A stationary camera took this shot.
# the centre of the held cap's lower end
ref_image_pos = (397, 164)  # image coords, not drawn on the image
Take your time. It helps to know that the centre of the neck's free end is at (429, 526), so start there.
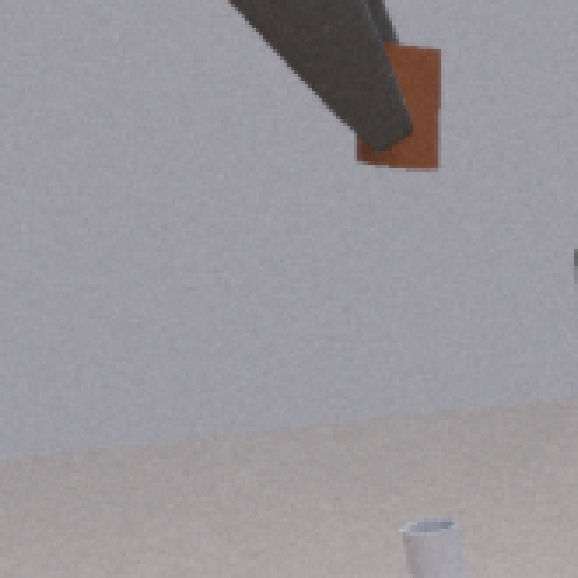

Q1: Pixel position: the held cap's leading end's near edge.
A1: (398, 168)
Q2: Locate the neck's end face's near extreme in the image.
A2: (430, 533)
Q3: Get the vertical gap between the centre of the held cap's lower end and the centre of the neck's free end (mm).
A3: 90.4 mm
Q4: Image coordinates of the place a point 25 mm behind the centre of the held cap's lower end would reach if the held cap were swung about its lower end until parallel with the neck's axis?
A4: (381, 53)
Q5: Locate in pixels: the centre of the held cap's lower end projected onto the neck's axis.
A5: (375, 166)
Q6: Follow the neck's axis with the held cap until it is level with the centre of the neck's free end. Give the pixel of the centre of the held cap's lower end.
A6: (449, 523)
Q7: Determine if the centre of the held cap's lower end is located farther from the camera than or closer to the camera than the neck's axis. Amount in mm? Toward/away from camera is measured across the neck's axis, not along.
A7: Unclear from this view: somewhere between 2.0 mm closer and 14.0 mm farther. I'd look again from closer, or from another side.
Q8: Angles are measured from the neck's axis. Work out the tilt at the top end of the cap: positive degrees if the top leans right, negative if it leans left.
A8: +9°
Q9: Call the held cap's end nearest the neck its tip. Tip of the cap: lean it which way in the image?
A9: Right
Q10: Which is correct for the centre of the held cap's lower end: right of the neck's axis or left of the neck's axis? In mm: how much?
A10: right, 5.3 mm
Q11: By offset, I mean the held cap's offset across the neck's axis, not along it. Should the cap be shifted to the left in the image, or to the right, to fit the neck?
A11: It should be shifted to the left.
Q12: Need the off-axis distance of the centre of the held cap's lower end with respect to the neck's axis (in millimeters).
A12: 5.4 mm
